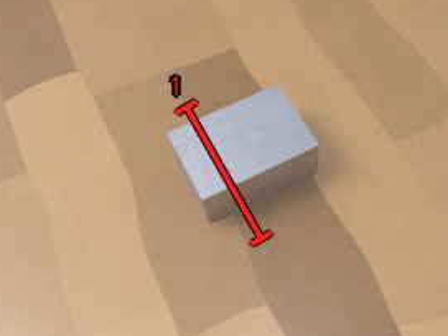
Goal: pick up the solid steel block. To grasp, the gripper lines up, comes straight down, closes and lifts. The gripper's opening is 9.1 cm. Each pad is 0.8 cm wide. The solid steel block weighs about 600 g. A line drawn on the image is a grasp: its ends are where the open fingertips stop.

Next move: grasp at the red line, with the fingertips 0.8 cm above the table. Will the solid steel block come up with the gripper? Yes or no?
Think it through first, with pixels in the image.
Open fingertips: [186, 107] and [261, 238]
Way in: clear.
The fingers overlap it by 2.0 cm from their tips.
Width at the pads: 4.3 cm
Once gripped, the pads press on it head-on.
Weight: about 600 g
Center of mass: [244, 153], 1.3 cm horizontally from the middle of where it's gripped
The pads can hold that.
Answer: Yes
